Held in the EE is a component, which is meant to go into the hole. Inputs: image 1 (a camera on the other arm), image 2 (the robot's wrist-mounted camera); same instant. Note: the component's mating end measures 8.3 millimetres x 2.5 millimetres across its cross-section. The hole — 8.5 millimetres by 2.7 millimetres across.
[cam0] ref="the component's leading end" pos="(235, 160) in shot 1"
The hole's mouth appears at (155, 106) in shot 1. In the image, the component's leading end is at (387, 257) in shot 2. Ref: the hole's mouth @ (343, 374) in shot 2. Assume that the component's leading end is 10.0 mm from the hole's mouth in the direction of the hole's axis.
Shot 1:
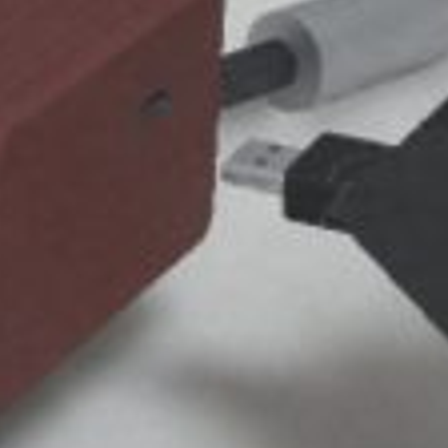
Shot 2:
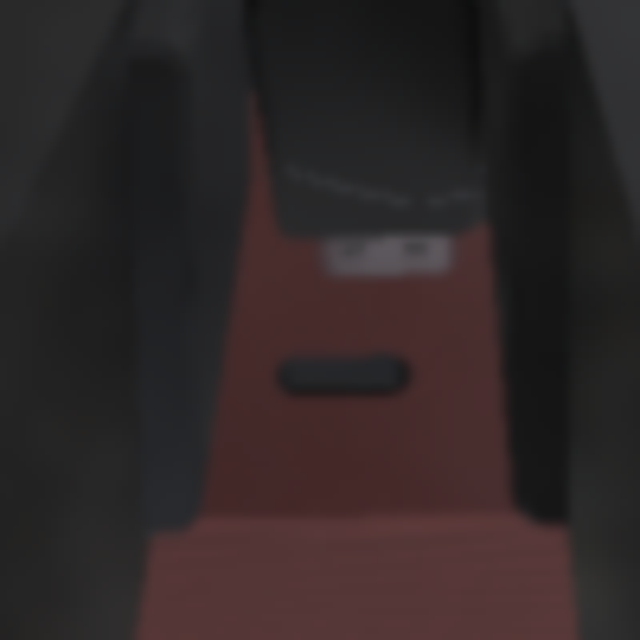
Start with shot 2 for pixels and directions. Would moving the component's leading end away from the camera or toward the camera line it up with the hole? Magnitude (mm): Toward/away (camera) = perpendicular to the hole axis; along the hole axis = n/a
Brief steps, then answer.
Shot 2: tip at (387, 257), hole at (343, 374)
Shot 1: tip at (235, 160), hole at (155, 106)
Let g be the gap along the axis, d the offset away from shot 2's camera, and s the offset to the right in shot 2
s ≈ 2.9 mm
In shot 2 it looks 6.5 mm out along the axis: 0.43 g + 0.9 d - 0.02 s = 6.5
In shot 1 it looks 8.7 mm out along the axis: 0.93 g + 0.17 d - 0.33 s = 8.7
Solving: g = 9.9 mm, d = 2.5 mm
Answer: Toward, 2.5 mm

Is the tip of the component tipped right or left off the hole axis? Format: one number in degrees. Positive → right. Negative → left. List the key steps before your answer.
Tip at (387, 257)
20 mm back along its center line: (369, 74)
If it were straight, that would be at (381, 77)
The difference has a component of 12.5 px left
At about 18.55 px/mm, that's 12.5 / 18.55 = 0.7 mm
Its back end leans asin(0.7 / 20) = 2° that way, so its tip points right
Answer: +2

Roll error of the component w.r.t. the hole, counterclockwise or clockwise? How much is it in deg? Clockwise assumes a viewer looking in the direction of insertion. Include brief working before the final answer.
Across its tip, its midline runs from (318, 259) to (455, 254)
Matched to the hole, that would run from (318, 259) to (455, 255)
So it's rolled about 1° counterclockwise
Answer: Counterclockwise, 1°
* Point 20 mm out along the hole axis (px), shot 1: (343, 146)
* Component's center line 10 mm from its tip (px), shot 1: (332, 180)
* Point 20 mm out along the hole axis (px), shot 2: (334, 213)
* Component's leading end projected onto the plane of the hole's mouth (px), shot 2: (389, 335)
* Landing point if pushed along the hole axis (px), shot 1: (142, 139)

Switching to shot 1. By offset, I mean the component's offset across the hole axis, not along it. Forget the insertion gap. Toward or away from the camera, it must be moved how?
Away from the camera
